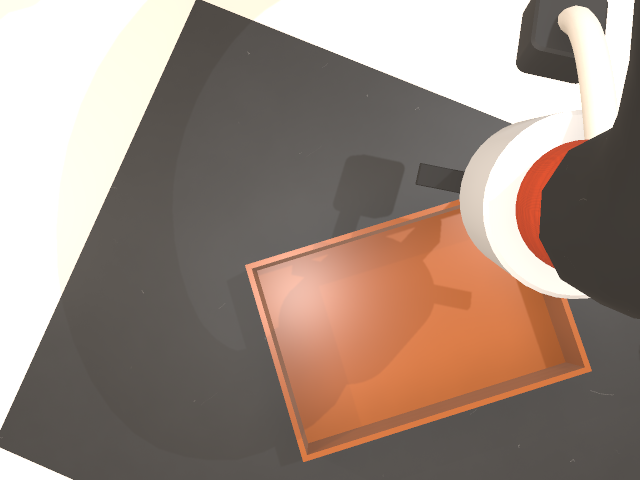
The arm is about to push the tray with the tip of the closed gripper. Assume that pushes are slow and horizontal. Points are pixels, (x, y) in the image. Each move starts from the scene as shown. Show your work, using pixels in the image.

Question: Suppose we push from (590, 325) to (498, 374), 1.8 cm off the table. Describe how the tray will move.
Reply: Center of mass: (411, 316)
Looking along the push, its line passes 6.8 cm left of the center of mass.
Pushing on the left turns it clockwise.
Answer: It slides, and turns clockwise by about 20° (seen from above).

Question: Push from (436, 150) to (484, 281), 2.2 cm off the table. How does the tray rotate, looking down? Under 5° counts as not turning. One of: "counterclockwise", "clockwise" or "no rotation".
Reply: Center of mass: (411, 316)
Looking along the push, its line passes 6.1 cm left of the center of mass.
Pushing on the left turns it clockwise.
Answer: clockwise

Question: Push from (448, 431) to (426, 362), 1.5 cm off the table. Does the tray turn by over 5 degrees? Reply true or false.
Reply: Center of mass: (411, 316)
The line of the push goes through the center of mass.
That leaves almost no lever to turn it.
Answer: false

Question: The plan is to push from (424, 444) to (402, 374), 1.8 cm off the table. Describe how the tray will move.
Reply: Center of mass: (411, 316)
Looking along the push, its line passes 2.1 cm left of the center of mass.
Pushing on the left turns it clockwise.
Answer: It slides, and turns clockwise by about 10° (seen from above).

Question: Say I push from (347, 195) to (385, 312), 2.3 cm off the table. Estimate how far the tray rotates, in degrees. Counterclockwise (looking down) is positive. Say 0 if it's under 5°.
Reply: Center of mass: (411, 316)
Looking along the push, its line passes 1.9 cm right of the center of mass.
Pushing on the right turns it counterclockwise.
Answer: 18

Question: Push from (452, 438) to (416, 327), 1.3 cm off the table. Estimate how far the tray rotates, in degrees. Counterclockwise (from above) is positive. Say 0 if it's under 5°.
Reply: Center of mass: (411, 316)
Looking along the push, its line passes 0.1 cm right of the center of mass.
That leaves almost no lever to turn it.
Answer: 0

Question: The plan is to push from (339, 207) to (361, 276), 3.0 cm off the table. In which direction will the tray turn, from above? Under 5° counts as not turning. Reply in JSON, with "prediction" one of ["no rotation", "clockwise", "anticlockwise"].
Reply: Center of mass: (411, 316)
Looking along the push, its line passes 2.9 cm right of the center of mass.
Pushing on the right turns it counterclockwise.
Answer: {"prediction": "anticlockwise"}

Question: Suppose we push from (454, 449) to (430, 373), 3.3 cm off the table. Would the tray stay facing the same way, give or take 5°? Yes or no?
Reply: Center of mass: (411, 316)
Looking along the push, its line passes 0.2 cm left of the center of mass.
That leaves almost no lever to turn it.
Answer: Yes
